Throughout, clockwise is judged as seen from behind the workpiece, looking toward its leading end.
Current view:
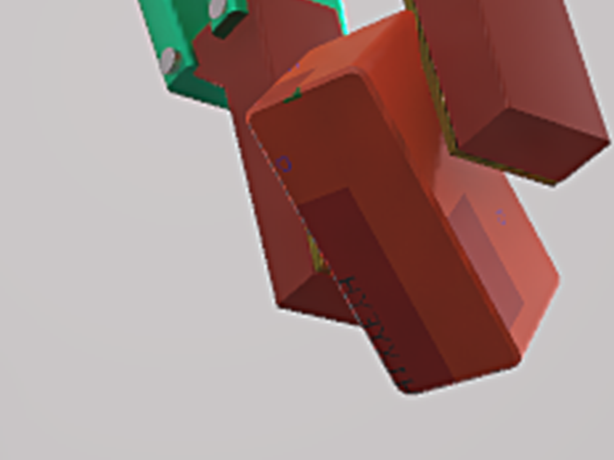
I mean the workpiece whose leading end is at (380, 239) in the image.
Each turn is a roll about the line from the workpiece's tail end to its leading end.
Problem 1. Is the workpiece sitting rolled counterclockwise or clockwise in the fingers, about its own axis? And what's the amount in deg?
counterclockwise, 19 degrees
